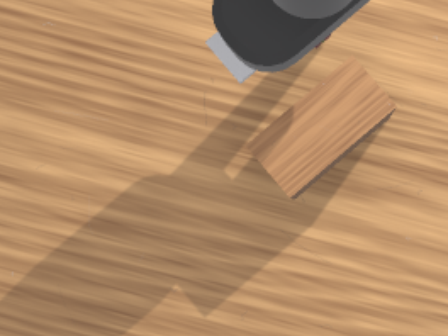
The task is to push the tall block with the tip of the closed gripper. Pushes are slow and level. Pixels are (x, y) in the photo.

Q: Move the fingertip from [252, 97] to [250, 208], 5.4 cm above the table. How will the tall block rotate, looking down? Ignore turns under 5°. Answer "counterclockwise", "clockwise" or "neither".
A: counterclockwise
